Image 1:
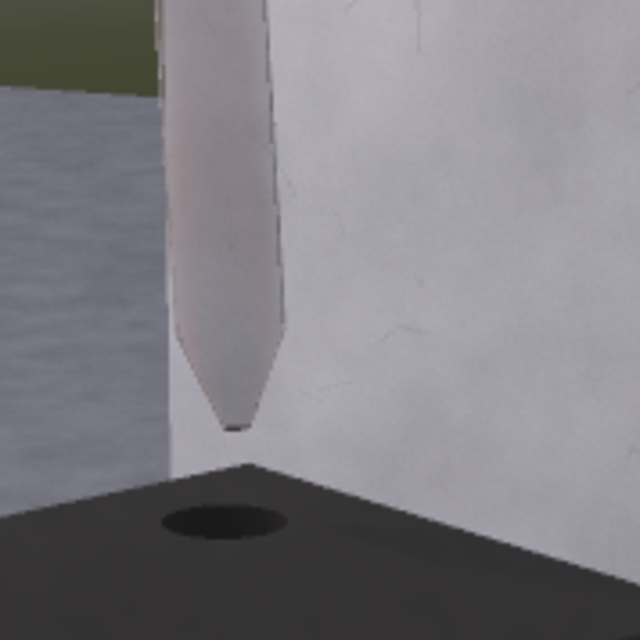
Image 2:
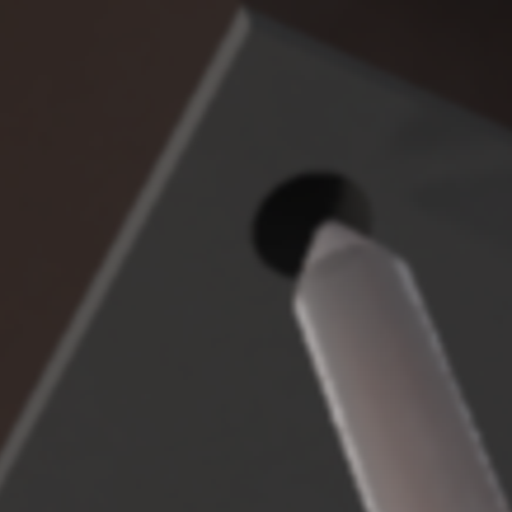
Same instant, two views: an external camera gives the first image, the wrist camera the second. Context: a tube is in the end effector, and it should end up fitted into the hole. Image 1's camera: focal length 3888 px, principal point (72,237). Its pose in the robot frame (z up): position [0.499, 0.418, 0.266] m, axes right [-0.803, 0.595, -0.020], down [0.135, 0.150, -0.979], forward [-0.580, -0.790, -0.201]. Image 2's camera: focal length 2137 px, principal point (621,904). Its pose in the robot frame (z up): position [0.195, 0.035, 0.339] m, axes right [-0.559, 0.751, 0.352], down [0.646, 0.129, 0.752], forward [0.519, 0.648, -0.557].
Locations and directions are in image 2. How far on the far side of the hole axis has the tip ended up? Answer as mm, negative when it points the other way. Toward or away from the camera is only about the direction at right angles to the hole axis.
-4.2

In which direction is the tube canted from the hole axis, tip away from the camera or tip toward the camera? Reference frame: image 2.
Away

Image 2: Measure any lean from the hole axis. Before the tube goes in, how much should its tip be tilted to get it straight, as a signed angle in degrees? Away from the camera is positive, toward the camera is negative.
-2°

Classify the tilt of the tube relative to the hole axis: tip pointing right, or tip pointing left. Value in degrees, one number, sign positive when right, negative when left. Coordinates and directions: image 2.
3

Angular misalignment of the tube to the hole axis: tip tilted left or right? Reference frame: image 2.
Right
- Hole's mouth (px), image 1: (224,521)
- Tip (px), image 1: (236,428)
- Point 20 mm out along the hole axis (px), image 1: (222,317)
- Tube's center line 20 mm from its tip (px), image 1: (224,222)
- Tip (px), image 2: (331,236)
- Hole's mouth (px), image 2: (312,226)
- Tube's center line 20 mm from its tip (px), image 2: (381,365)
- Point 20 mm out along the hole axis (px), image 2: (371,352)
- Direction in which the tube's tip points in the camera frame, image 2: [-0.30, -0.75, 0.59]
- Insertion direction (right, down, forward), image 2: [-0.35, -0.75, 0.56]
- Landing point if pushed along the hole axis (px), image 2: (308,186)
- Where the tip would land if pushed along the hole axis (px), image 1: (237,509)

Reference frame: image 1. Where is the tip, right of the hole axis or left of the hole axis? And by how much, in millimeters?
1.2 mm right

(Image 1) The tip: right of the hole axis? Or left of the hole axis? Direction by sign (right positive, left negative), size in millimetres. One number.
1.2
